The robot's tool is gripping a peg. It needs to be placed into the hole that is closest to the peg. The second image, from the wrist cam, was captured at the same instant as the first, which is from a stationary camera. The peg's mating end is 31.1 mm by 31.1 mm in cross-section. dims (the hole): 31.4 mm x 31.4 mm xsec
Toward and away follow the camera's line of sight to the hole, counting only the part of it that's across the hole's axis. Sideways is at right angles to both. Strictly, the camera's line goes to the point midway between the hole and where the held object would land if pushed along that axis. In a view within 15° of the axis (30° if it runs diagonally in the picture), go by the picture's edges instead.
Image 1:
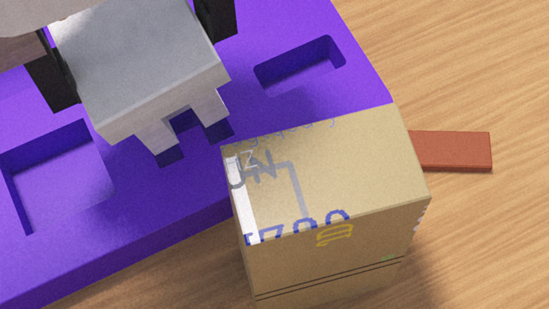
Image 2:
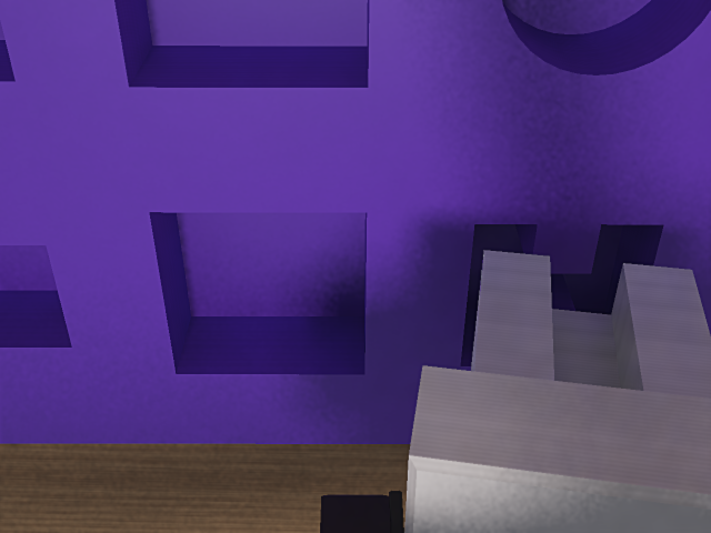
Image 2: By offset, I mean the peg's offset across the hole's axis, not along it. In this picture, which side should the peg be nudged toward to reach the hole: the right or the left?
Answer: It should be nudged toward the left.
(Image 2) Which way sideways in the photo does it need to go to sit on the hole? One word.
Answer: left
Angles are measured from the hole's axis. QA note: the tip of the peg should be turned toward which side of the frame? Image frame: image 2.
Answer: Left
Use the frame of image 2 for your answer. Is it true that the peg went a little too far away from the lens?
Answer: No
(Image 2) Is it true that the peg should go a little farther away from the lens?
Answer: Yes
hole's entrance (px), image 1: (181, 118)
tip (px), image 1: (176, 102)
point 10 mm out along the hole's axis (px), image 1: (177, 106)
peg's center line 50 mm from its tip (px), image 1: (130, 41)
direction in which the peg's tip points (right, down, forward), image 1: [0.17, 0.32, 0.93]
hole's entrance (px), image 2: (555, 299)
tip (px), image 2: (570, 332)
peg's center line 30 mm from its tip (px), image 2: (579, 473)
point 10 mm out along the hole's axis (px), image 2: (567, 336)
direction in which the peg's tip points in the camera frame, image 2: [0.17, -0.57, 0.80]
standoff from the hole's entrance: 1.08 cm
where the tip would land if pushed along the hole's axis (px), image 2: (557, 293)
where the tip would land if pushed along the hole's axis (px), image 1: (179, 115)
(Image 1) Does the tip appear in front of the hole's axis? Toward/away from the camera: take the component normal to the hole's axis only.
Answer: no
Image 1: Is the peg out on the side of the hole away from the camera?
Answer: Yes
